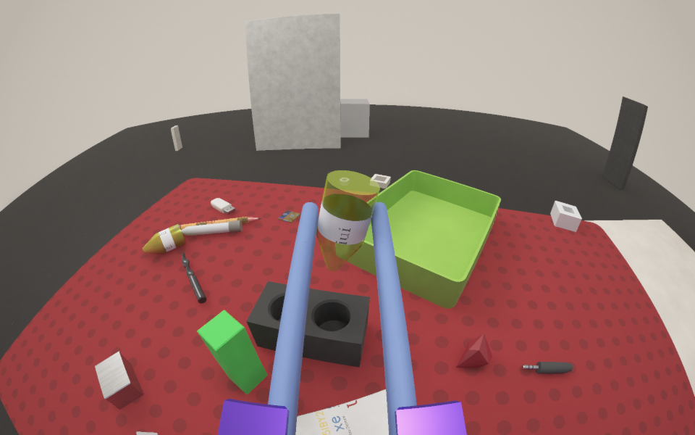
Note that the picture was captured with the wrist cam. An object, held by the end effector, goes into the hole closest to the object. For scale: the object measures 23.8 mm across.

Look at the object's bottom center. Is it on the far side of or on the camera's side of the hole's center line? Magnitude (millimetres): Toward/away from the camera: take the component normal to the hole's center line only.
camera's side, 3.3 mm
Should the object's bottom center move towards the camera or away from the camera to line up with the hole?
away
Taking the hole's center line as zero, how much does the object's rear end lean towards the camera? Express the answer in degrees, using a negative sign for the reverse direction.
-0.3
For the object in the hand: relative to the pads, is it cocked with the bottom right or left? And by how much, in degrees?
left, 12.2 degrees
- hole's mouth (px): (332, 314)
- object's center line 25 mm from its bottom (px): (341, 229)
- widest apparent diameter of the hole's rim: 37 px
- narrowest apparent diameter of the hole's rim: 29 px
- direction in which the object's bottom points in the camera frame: [-0.21, 0.83, 0.51]
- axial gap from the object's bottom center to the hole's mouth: 45.4 mm
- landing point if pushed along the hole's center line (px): (334, 318)
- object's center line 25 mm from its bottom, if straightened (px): (330, 229)
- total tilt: 12.3 degrees
